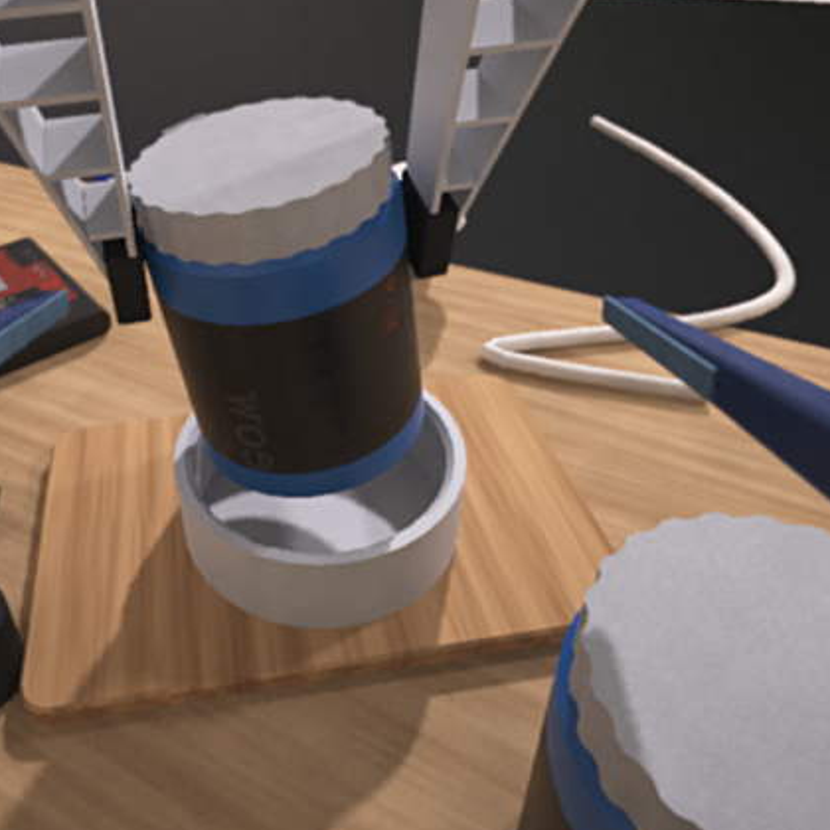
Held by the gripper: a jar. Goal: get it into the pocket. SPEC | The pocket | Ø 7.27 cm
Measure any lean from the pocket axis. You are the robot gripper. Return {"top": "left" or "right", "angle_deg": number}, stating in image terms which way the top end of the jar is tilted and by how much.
{"top": "left", "angle_deg": 7}
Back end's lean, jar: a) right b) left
b
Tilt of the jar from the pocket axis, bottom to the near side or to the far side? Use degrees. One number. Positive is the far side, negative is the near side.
1
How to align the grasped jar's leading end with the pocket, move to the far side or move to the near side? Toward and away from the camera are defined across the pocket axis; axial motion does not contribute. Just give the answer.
near side
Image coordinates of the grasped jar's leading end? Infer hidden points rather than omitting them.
x=312, y=417
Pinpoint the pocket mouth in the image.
x=318, y=446
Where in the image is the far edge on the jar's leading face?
x=310, y=353
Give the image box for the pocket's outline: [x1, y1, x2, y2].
[192, 368, 446, 547]
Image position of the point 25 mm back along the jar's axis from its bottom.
x=298, y=349
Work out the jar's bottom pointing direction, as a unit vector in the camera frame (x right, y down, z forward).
[0.18, 0.81, 0.56]
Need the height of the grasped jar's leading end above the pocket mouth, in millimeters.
5.8 mm
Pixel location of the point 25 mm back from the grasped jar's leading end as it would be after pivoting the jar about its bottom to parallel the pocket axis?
x=310, y=347
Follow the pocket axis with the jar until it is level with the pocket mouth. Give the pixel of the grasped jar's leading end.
x=313, y=432
